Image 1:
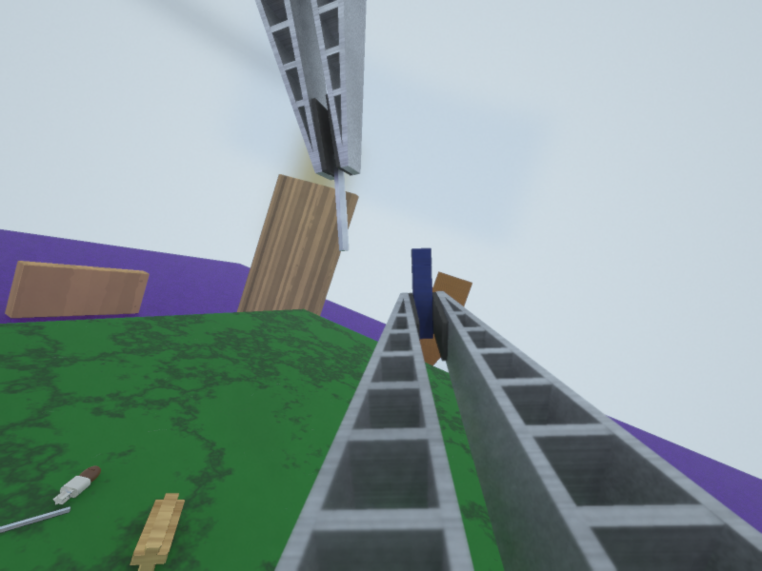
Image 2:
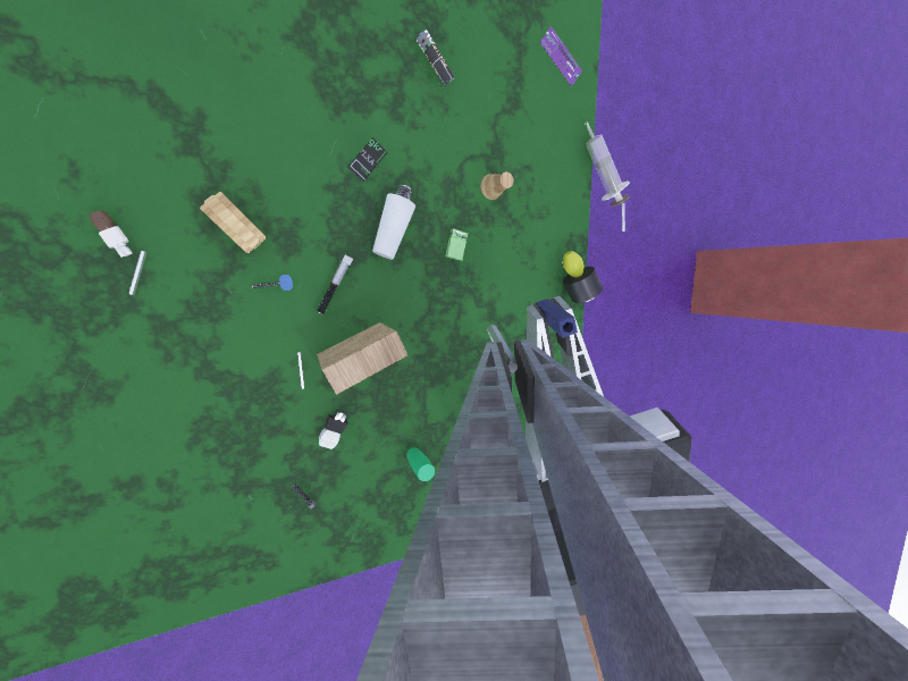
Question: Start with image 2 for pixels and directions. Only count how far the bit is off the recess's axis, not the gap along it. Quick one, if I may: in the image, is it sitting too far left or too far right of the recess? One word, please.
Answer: left
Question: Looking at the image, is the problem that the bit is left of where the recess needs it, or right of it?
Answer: It's left of it.
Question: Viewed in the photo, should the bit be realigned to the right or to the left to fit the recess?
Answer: Right
